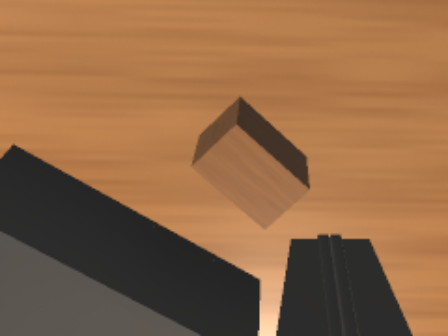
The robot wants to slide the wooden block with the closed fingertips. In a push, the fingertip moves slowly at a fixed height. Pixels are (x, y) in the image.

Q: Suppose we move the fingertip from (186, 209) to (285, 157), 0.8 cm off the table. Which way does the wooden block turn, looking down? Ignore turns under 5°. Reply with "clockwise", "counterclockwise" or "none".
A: counterclockwise
